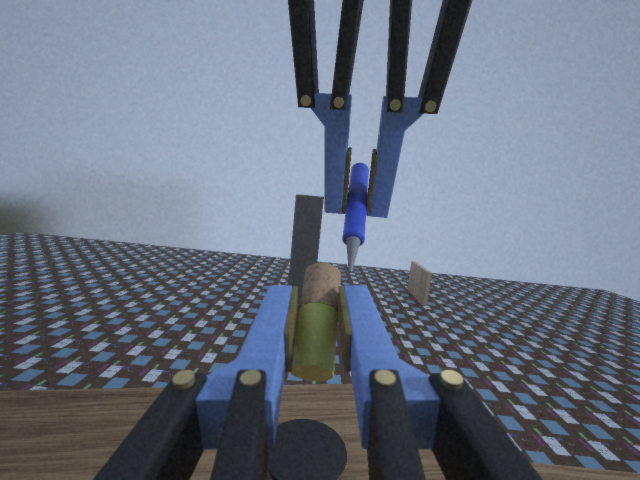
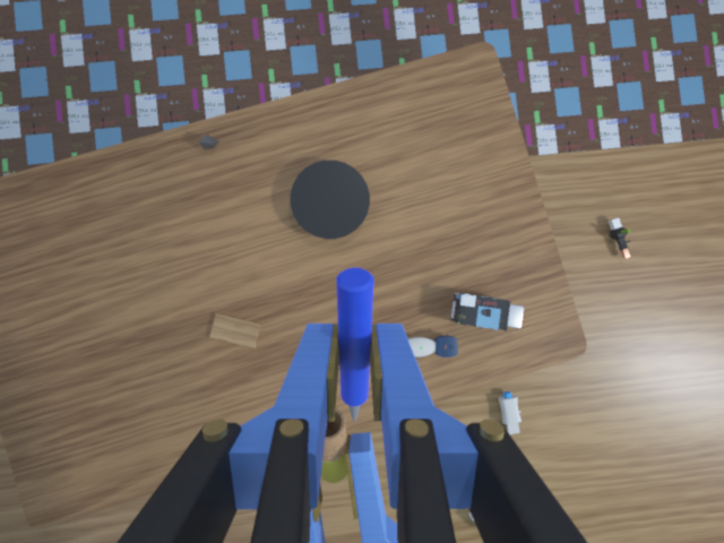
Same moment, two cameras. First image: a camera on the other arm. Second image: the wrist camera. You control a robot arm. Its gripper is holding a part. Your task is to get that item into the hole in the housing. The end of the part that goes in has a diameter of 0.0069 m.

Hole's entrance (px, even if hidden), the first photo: (323, 273)
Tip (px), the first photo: (350, 272)
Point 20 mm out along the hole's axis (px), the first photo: (327, 239)
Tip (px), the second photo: (354, 419)
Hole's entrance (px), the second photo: (326, 422)
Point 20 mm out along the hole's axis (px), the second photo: (322, 396)
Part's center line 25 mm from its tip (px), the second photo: (354, 385)
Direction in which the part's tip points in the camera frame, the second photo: [-0.01, 0.78, 0.62]
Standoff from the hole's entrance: 2 mm
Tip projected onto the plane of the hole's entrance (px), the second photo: (354, 421)
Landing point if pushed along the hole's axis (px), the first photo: (350, 275)
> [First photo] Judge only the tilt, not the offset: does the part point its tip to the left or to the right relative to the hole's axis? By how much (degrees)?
2 degrees left
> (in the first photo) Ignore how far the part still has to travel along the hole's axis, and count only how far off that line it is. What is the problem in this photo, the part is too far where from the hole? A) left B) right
B
